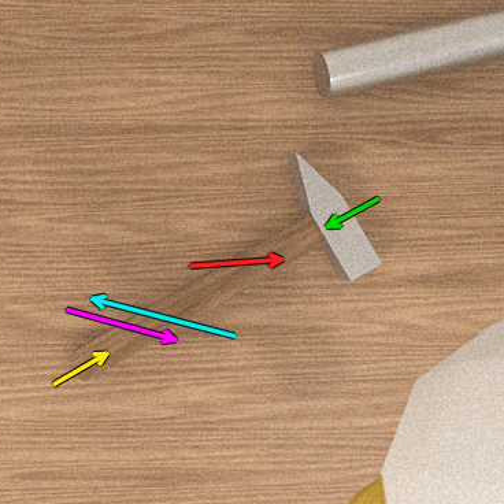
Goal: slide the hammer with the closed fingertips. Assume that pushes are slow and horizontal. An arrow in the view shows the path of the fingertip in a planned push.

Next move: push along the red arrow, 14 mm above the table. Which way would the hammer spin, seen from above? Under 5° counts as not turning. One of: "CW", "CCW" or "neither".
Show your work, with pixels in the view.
The push goes from (191, 265) to (281, 259).
In the view, it goes mostly right.
The center of mass is at (316, 233).
The push's line passes below the center of mass.
Pushing right, below the center of mass, turns it counterclockwise.
Answer: CCW
